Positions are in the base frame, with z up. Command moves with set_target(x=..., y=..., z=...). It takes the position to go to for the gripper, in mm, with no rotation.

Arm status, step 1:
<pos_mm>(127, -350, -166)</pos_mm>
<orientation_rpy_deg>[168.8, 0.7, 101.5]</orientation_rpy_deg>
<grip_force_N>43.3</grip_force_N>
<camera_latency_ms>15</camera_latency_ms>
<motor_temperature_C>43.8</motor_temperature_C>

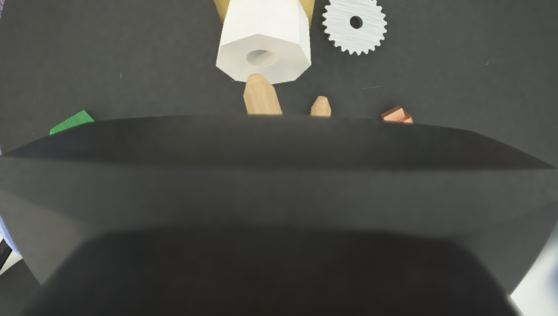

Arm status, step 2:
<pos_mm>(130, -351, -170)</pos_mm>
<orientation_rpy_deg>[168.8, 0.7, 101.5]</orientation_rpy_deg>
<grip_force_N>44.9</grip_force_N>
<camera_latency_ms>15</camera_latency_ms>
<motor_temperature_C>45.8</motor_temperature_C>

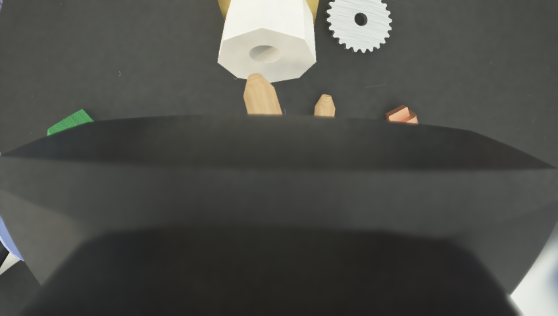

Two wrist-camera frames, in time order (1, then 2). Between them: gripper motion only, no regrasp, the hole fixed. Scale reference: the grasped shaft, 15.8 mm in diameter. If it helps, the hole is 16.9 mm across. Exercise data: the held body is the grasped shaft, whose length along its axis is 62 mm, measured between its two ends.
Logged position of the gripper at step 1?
(127, -350, -166)
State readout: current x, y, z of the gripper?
(130, -351, -170)
